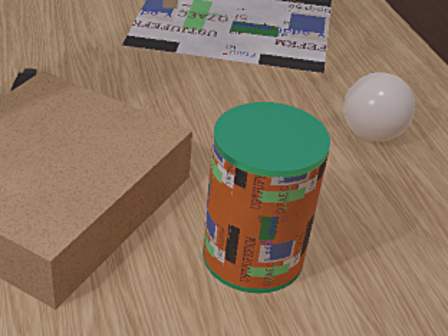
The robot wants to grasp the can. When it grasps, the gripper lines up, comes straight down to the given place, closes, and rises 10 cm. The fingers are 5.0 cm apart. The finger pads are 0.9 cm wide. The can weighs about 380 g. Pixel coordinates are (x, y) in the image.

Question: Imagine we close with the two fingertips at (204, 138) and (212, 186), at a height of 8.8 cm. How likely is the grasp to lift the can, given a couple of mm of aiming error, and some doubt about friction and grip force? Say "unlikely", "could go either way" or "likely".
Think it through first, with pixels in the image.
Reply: Way in: clear.
The fingers overlap it by 2.2 cm from their tips.
They meet a corner or a slope.
That's too steep for friction to hold.
Answer: unlikely
